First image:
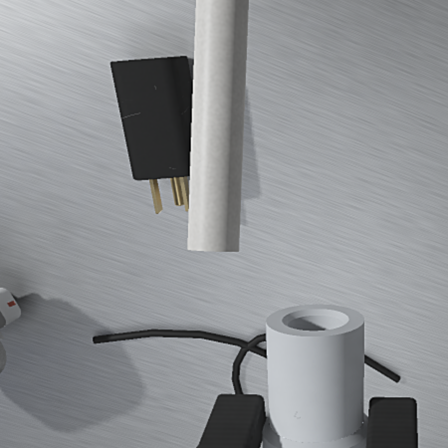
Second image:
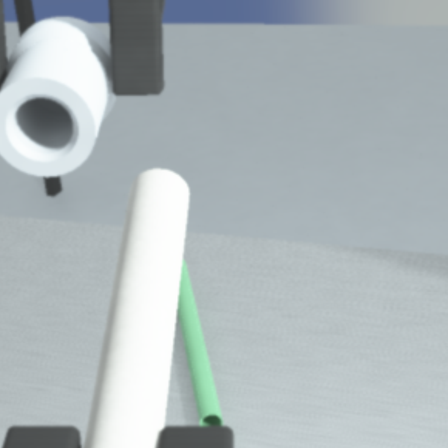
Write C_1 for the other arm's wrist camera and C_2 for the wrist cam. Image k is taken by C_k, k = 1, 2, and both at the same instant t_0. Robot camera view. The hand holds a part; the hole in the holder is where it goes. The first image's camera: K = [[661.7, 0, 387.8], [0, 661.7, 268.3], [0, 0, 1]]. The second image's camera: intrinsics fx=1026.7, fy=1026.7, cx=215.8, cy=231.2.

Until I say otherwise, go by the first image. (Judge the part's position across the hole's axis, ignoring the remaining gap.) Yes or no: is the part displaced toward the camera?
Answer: No

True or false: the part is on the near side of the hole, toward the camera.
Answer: False

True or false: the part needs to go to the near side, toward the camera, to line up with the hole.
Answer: True

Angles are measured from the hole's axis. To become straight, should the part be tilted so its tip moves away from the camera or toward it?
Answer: It should be tilted so its tip moves away from the camera.

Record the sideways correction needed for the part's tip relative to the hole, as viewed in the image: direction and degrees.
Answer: Right, 4.2°

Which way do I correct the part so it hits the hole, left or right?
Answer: right

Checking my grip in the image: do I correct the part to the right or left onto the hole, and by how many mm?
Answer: Right, 19 mm

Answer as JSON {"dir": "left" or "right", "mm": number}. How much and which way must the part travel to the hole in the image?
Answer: {"dir": "right", "mm": 19}
